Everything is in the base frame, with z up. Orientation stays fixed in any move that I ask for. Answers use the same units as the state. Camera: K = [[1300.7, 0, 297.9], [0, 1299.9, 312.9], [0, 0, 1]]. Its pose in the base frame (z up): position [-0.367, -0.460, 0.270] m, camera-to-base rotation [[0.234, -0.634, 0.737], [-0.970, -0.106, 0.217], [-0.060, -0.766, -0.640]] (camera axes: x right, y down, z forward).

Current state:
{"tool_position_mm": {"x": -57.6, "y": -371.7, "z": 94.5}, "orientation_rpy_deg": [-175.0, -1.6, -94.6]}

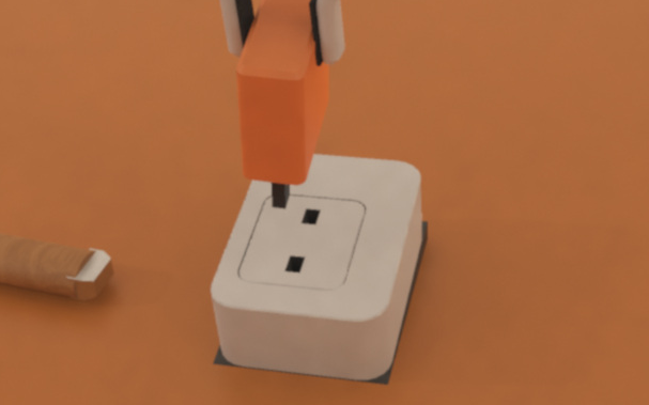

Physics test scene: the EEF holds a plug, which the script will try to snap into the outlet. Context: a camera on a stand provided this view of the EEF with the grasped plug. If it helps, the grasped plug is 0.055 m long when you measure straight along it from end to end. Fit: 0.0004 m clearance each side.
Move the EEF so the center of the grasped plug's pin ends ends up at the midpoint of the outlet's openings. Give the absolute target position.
{"x": -60.3, "y": -375.6, "z": 73.4}
